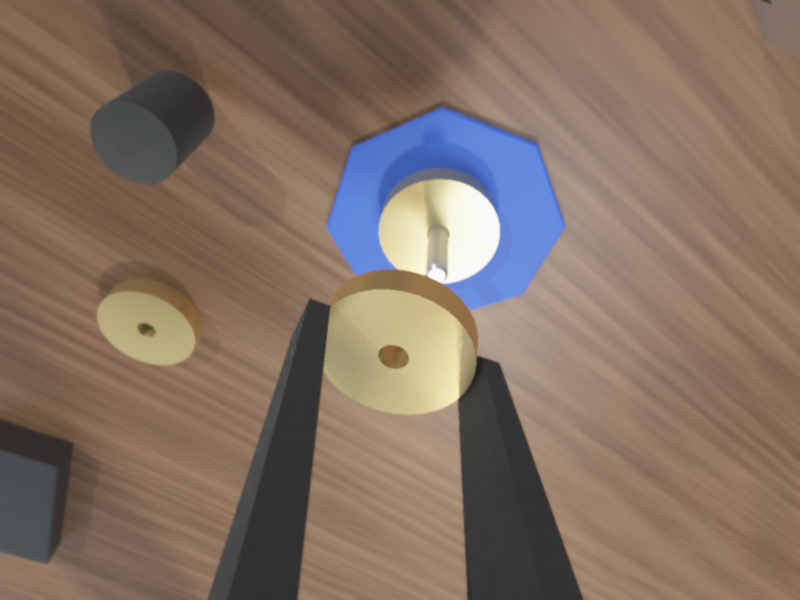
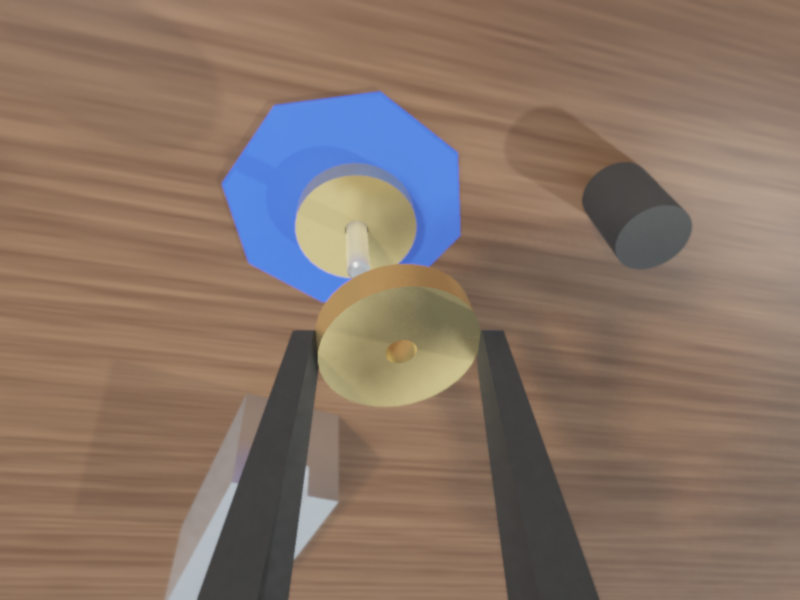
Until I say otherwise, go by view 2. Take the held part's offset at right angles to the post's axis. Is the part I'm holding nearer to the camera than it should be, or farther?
It's nearer than it should be.
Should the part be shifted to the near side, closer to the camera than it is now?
No
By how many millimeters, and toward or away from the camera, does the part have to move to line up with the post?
2.3 mm away from the camera.
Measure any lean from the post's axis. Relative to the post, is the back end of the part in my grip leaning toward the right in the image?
Yes
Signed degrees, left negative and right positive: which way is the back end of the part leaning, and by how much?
+6°
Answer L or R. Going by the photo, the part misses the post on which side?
R
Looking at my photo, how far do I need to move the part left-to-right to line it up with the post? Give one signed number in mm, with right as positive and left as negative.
-7.5 mm
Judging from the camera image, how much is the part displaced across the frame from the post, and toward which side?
7.5 mm toward the right
